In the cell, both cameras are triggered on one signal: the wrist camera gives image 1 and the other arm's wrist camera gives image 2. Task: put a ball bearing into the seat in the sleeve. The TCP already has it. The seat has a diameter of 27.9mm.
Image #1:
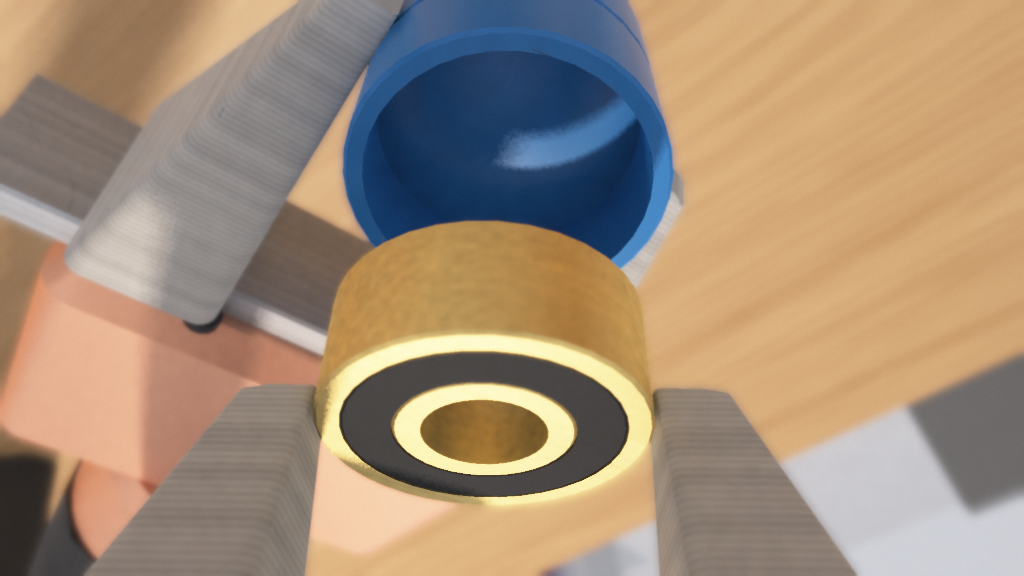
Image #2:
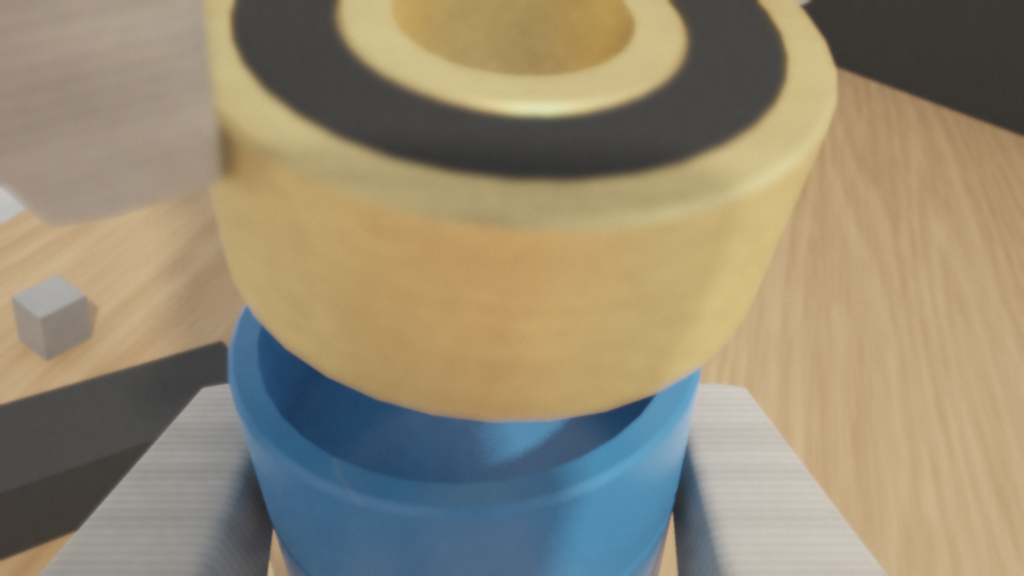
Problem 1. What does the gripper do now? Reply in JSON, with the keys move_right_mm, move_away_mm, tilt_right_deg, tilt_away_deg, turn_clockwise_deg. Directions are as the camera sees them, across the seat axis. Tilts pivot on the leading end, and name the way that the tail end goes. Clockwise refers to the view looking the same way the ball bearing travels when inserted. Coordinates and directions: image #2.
{"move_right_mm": -2.0, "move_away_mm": 6.1, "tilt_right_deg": -4, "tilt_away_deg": 7, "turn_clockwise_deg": 0}
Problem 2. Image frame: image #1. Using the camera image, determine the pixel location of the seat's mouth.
(507, 187)
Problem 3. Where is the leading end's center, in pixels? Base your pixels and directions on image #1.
(488, 329)
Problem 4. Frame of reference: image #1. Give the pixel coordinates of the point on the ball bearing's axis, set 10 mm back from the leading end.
(484, 427)
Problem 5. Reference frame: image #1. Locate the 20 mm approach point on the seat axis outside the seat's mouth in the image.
(503, 334)
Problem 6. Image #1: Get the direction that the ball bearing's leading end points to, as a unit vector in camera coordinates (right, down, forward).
[0.01, -0.77, 0.64]
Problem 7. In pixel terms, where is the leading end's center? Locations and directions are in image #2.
(497, 202)
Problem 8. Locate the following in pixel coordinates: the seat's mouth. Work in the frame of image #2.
(467, 317)
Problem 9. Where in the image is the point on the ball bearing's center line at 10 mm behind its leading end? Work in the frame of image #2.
(513, 23)
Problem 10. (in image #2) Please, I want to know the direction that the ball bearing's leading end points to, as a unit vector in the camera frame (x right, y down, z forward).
[-0.08, 0.69, 0.72]
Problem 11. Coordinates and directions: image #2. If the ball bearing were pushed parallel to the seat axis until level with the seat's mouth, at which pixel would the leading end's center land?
(499, 380)
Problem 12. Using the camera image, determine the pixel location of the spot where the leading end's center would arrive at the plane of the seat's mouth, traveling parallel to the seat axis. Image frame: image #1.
(492, 238)
